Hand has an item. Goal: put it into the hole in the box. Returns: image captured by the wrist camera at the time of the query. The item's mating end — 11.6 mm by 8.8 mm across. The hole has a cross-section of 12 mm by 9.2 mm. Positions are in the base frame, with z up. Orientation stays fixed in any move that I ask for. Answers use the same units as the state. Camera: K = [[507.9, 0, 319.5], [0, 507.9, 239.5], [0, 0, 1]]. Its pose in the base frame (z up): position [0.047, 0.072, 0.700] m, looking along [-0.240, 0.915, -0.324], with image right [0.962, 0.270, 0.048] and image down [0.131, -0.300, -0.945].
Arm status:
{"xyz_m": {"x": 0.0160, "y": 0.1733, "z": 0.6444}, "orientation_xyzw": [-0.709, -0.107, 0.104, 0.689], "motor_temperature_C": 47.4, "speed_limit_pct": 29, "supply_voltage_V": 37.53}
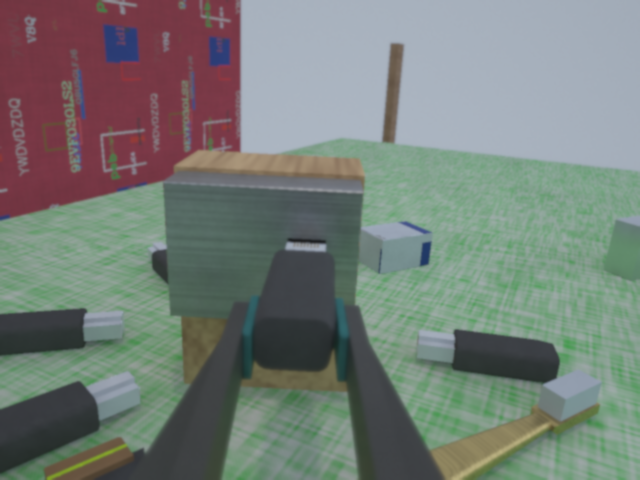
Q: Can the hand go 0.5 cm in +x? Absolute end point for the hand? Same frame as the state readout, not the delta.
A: {"x": 0.0210, "y": 0.1733, "z": 0.6444}
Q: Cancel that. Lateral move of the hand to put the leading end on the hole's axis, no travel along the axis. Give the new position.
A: {"x": 0.0159, "y": 0.1733, "z": 0.6444}
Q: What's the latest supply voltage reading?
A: 37.53 V
